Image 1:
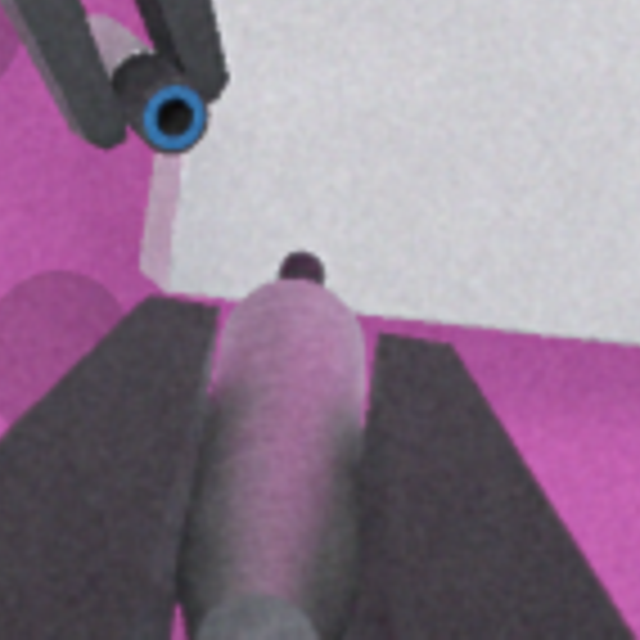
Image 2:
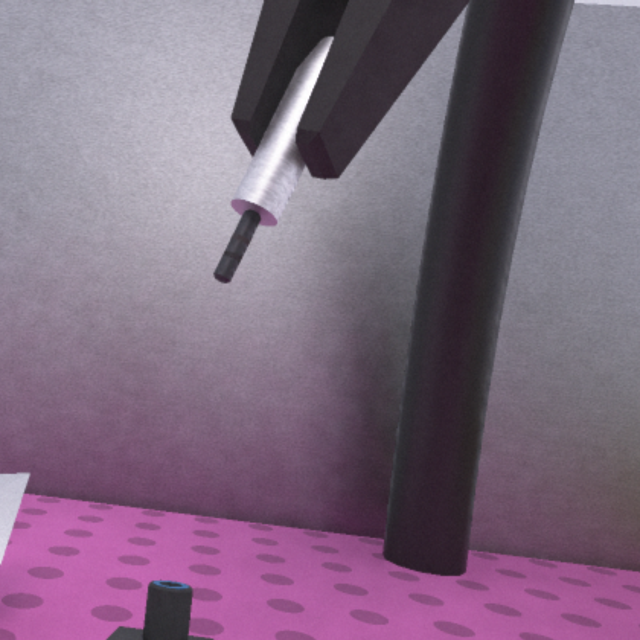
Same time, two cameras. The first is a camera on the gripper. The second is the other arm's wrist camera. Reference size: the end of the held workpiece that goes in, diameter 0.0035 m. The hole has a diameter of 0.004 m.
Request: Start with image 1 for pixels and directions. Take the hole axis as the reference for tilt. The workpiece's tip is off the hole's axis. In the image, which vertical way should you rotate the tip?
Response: Down

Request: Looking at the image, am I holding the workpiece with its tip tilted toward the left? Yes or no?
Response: No

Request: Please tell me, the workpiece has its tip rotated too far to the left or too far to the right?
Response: Too far to the right.

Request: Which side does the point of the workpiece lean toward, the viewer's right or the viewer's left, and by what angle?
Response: The viewer's right, 19.6°

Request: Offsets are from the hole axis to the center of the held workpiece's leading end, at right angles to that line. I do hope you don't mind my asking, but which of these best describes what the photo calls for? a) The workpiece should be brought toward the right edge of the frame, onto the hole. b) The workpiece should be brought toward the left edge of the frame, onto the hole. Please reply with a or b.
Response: a

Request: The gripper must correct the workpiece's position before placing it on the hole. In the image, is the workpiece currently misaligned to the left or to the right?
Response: To the left
